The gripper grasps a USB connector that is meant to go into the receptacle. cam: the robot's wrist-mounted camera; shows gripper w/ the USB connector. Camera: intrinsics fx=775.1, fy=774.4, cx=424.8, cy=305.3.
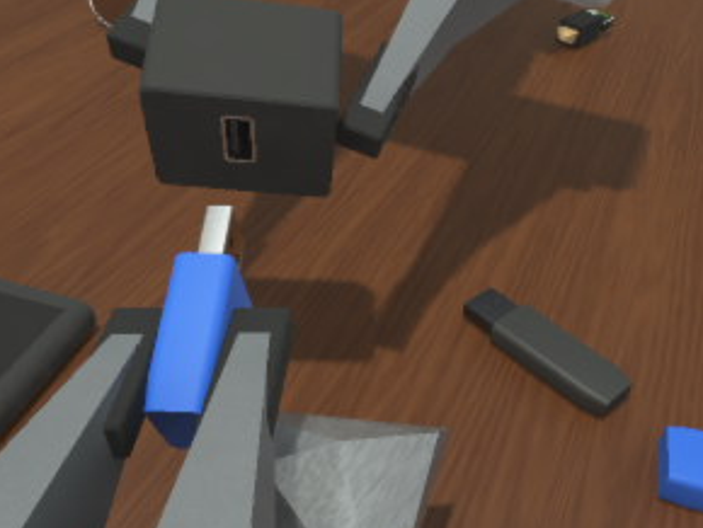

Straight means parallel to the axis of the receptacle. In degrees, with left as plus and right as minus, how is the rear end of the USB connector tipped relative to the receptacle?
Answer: +3°

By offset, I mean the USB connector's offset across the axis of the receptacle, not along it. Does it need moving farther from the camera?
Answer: Yes.

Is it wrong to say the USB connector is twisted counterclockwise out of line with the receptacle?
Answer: No

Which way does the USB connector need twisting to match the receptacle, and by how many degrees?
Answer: Clockwise, 9°

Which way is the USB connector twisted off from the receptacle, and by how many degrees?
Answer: Counterclockwise, 9°
